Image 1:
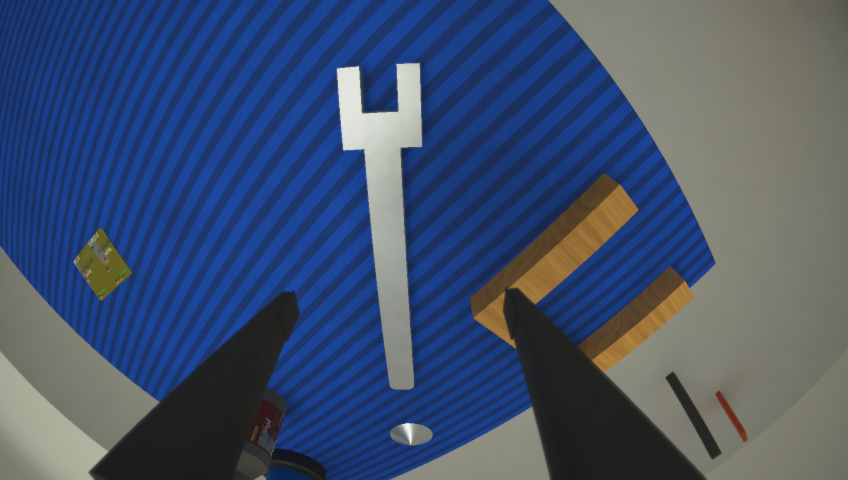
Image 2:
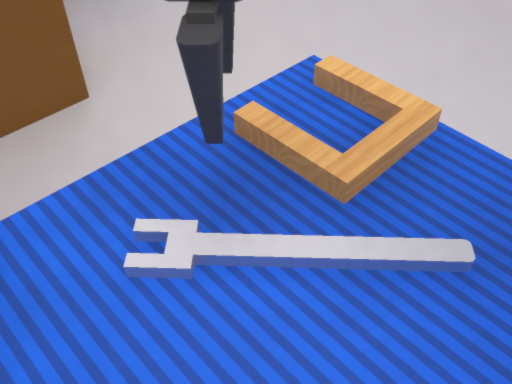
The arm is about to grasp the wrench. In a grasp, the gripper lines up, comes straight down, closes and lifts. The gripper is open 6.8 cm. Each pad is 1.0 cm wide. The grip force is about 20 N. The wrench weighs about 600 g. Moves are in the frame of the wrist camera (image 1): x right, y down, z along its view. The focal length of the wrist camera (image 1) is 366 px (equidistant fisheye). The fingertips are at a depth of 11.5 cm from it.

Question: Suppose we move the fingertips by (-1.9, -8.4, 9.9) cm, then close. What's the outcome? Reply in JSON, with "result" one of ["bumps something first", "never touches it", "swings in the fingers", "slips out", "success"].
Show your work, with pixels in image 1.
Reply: Open fingertips: (325, 138) and (435, 132)
Their height above the table: 0.3 cm
Way in: clear.
The fingers overlap it by 1.0 cm from their tips.
Width at the pads: 4.6 cm
Once gripped, the pads press on it head-on.
Weight: about 600 g
Center of mass: (390, 244), 7.3 cm horizontally from the middle of where it's gripped
That's more twist than the pads can resist.
Answer: {"result": "swings in the fingers"}
